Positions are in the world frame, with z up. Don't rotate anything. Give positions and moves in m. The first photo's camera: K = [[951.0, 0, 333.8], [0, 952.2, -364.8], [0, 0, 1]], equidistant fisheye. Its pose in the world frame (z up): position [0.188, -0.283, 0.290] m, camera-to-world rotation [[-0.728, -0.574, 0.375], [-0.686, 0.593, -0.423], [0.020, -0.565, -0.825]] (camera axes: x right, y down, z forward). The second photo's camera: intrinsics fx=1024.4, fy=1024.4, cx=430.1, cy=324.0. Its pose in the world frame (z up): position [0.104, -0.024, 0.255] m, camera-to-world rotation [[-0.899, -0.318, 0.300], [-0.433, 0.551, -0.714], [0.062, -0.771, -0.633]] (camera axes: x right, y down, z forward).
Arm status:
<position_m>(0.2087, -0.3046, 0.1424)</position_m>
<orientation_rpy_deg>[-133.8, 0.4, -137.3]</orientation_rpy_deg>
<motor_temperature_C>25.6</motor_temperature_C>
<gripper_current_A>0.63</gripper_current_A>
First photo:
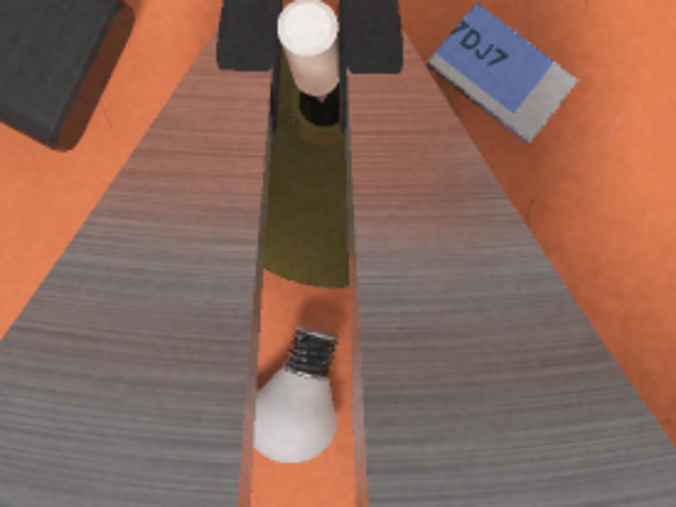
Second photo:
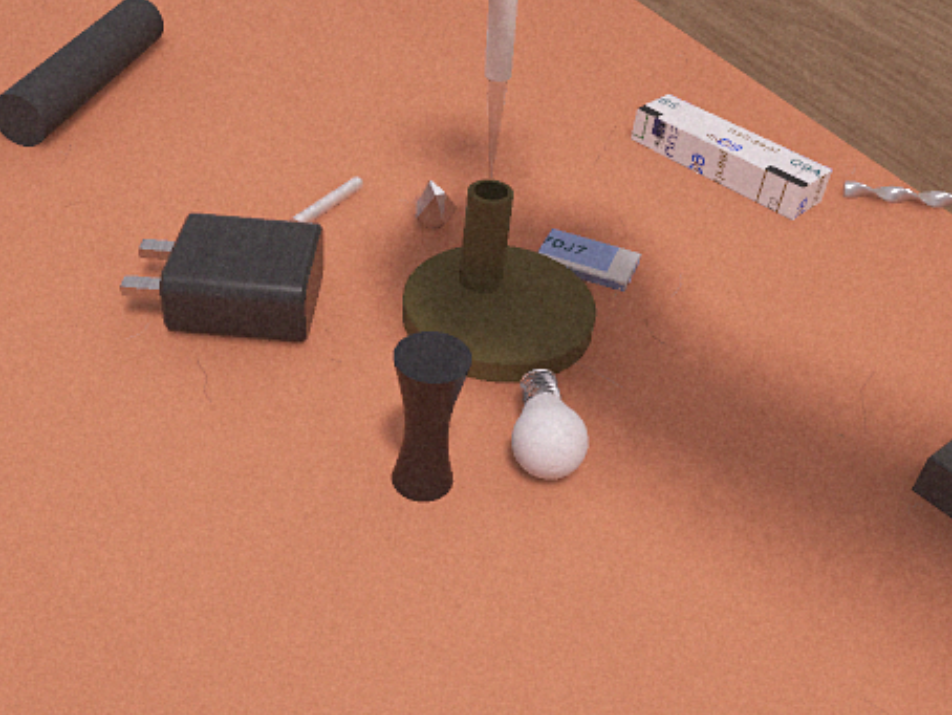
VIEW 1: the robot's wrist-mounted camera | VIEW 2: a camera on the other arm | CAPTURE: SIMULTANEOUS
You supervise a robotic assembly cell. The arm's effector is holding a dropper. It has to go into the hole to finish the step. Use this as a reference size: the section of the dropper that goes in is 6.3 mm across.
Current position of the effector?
(0.2087, -0.3046, 0.1424)
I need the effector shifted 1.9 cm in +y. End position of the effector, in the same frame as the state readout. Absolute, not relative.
(0.2087, -0.2856, 0.1424)
